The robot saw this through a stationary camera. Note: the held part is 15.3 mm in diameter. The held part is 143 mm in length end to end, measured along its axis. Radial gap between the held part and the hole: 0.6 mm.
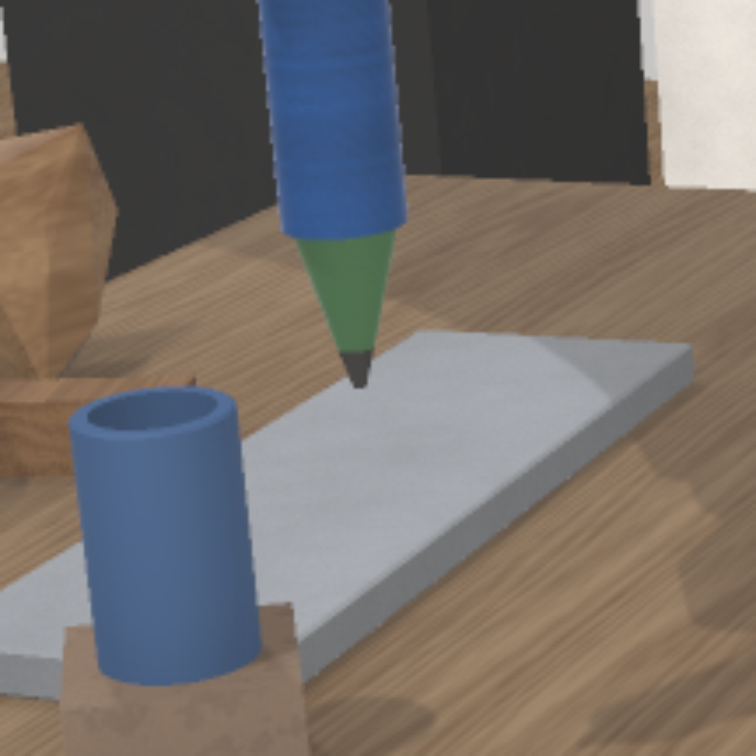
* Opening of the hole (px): [152, 410]
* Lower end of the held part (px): [359, 387]
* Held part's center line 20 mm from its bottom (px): [344, 227]
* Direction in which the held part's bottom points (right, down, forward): [0.07, 0.96, 0.28]
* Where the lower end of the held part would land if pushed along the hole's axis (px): [363, 424]

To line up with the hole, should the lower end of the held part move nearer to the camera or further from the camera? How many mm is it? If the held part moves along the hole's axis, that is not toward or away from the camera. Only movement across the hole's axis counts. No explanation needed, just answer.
15.4 mm further
